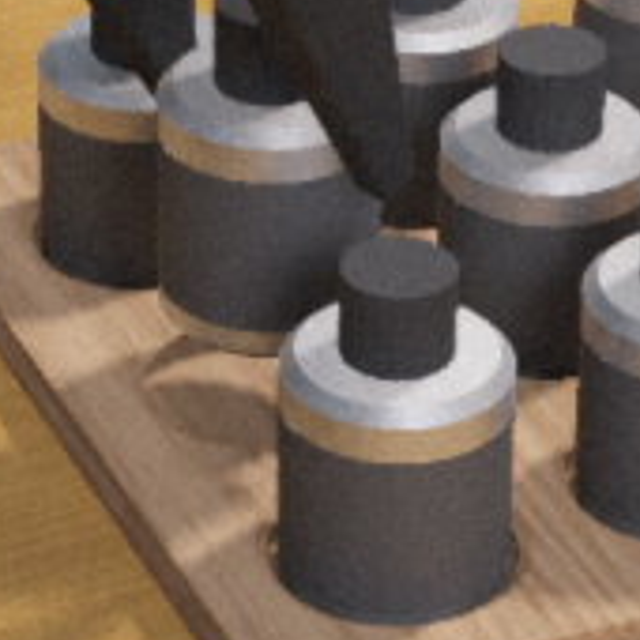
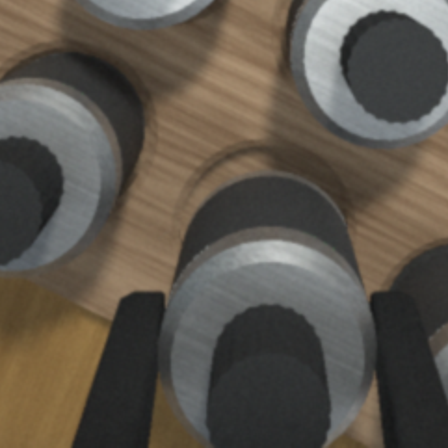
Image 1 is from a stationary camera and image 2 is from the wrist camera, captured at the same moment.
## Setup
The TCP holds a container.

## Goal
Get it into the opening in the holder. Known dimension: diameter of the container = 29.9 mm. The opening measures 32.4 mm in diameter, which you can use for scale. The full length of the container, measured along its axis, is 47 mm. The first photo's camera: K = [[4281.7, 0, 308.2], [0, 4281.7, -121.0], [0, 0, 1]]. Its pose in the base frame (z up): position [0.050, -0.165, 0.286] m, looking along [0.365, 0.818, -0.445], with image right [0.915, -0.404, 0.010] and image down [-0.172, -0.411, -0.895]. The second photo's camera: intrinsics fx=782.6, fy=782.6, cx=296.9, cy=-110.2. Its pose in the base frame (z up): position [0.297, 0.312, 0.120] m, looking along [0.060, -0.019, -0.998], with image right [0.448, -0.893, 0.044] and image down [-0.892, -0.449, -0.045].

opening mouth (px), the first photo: (261, 374)
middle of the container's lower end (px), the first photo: (268, 305)
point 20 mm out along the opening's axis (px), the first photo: (261, 248)
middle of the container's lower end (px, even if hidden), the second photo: (266, 251)
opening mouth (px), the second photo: (263, 232)
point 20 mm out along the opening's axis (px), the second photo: (264, 279)
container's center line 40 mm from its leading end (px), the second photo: (268, 382)
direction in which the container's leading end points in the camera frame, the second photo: [-0.04, 0.04, 1.00]
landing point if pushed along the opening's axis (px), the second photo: (266, 228)
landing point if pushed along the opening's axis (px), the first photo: (268, 373)
